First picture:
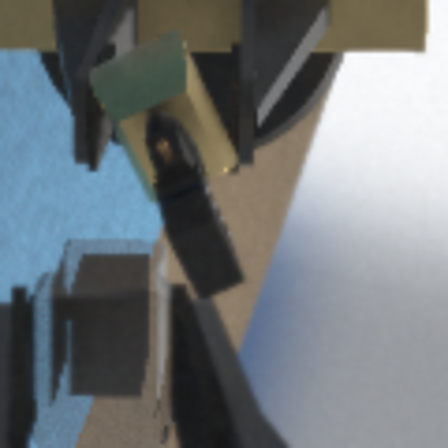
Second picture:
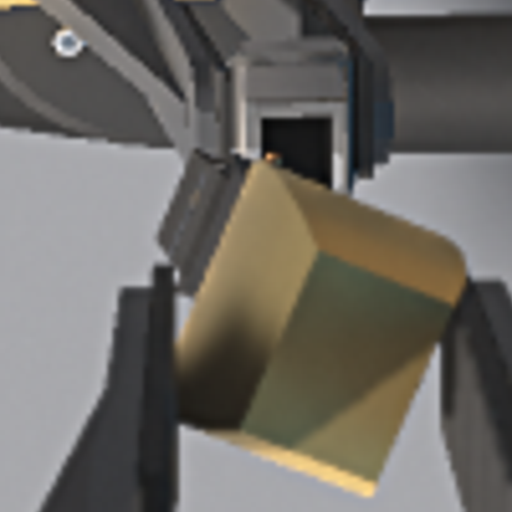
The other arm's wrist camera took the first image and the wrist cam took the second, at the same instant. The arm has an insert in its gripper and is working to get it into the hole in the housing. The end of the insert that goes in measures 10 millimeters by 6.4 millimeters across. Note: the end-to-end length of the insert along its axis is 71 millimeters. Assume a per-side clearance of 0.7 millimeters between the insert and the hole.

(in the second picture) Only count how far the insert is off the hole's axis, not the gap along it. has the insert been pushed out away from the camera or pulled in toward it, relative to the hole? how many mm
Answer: pulled in toward the camera, 1 mm
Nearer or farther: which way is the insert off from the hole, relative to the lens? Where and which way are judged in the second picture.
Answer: Nearer
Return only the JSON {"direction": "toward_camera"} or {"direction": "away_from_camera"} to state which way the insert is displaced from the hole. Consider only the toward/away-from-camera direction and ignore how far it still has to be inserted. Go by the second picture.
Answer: {"direction": "toward_camera"}
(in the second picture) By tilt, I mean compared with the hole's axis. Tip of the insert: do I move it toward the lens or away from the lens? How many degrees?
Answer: Toward the lens, 6.3°
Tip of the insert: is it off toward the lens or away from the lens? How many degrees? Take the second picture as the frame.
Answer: Away from the lens, 6.3°
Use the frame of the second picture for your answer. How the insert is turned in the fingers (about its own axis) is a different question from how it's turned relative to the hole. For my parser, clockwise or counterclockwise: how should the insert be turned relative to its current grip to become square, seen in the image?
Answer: counterclockwise
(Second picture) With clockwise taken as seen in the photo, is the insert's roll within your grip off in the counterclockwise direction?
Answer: No
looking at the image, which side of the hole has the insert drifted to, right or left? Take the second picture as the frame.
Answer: left
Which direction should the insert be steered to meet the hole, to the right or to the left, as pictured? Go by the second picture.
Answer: It should be steered to the right.
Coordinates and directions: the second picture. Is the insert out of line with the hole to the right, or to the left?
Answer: left
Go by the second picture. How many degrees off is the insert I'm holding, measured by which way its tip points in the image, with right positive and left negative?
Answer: -8.7°
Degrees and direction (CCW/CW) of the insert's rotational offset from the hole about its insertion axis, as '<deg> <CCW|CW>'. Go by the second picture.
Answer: 25.1 CW
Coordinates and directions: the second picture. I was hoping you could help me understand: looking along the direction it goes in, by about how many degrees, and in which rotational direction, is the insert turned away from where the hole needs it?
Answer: 25.1° clockwise
